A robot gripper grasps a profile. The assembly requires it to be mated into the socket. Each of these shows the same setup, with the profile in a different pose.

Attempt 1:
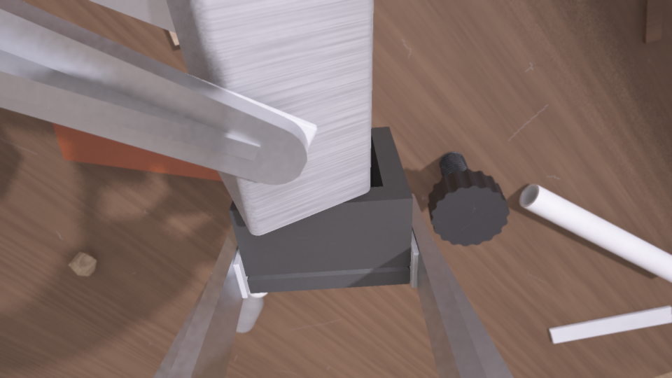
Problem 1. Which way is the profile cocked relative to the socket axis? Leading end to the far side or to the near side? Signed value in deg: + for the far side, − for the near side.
9
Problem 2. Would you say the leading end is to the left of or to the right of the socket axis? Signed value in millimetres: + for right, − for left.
-8.8
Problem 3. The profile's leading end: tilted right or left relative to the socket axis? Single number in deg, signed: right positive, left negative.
-1
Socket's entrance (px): (321, 161)

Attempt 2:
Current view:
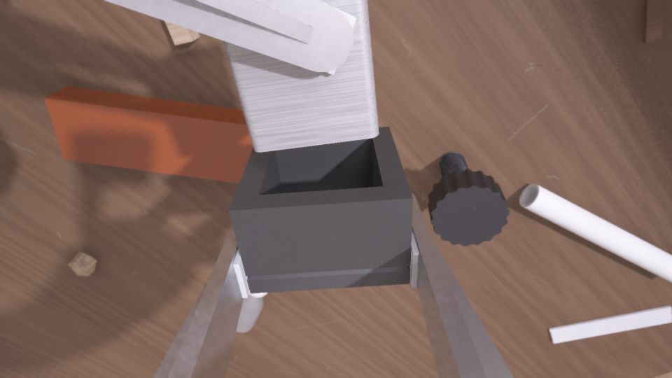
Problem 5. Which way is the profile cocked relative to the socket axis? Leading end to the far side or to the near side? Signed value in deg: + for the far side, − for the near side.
1
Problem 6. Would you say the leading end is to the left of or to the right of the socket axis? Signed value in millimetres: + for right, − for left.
0.1
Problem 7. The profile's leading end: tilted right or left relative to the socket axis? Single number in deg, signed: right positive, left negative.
4
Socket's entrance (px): (321, 161)

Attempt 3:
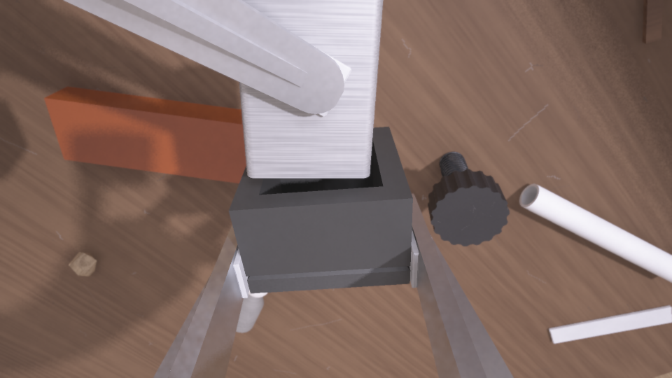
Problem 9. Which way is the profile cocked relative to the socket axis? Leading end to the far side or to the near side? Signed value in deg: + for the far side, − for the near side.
-3
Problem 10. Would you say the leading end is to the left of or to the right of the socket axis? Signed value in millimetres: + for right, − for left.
-3.2
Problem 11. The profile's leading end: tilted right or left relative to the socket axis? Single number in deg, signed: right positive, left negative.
-6
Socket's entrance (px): (321, 161)

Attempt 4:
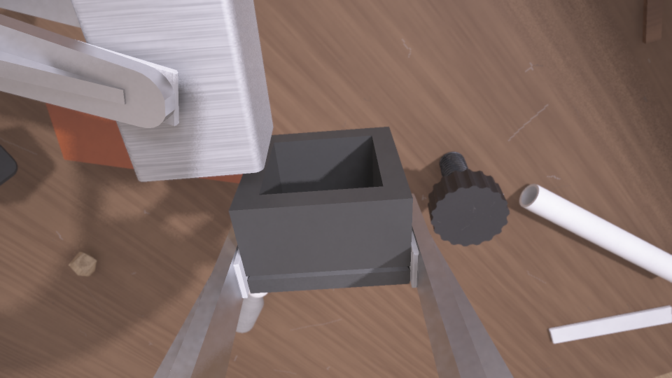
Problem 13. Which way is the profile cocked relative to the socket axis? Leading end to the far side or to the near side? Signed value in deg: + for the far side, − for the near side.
0
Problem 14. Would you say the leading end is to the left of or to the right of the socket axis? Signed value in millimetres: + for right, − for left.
-28.3
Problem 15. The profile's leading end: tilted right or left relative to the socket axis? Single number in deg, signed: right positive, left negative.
-1
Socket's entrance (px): (321, 161)

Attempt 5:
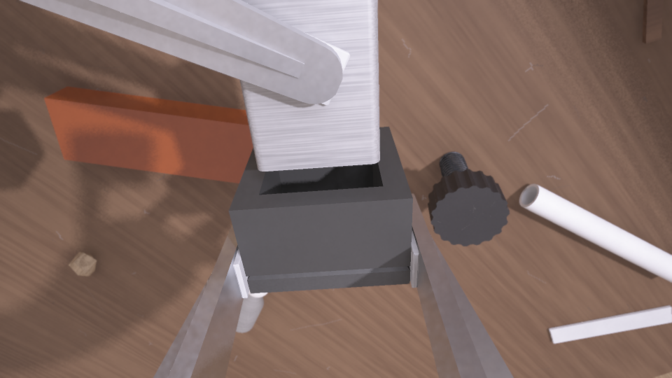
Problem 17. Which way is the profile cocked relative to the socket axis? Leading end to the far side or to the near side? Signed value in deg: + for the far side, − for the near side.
0
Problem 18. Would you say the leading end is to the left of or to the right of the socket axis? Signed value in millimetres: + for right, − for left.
0.0
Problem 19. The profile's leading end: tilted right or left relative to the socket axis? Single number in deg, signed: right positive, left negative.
0
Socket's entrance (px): (321, 161)

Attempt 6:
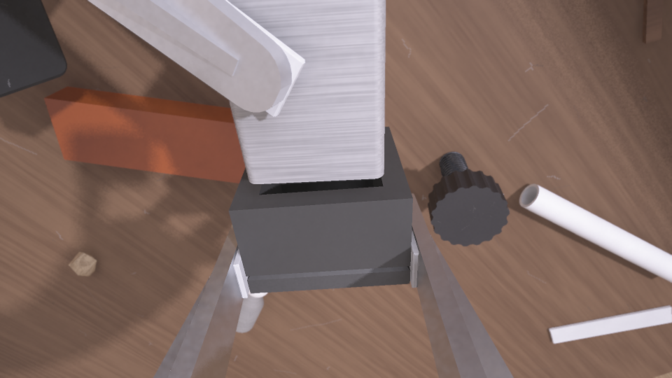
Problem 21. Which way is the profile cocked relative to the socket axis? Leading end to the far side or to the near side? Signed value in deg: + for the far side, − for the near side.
6
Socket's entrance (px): (321, 161)

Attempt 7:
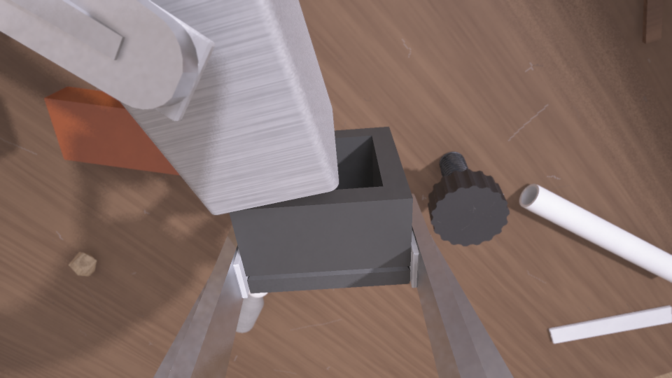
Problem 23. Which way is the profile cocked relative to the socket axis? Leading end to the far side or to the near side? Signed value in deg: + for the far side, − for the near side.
17
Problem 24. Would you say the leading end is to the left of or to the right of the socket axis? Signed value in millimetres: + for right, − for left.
-11.8
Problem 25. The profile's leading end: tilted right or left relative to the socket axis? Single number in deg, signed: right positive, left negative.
12
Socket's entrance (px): (321, 161)

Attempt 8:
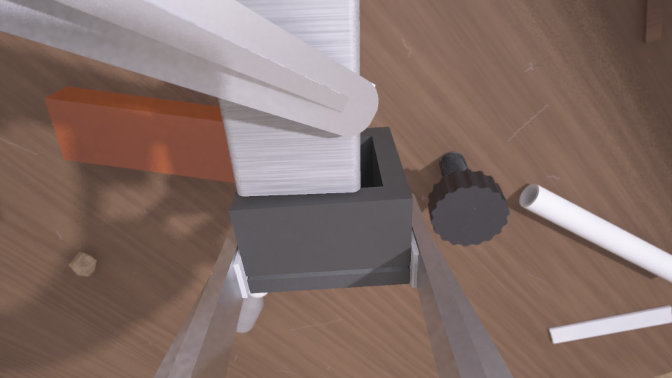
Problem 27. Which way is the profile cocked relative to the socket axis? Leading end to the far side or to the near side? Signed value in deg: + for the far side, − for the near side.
0
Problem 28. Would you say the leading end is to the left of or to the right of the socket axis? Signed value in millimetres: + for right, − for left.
-5.5
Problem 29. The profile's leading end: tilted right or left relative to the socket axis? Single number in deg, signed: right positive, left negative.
-2
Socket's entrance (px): (321, 161)
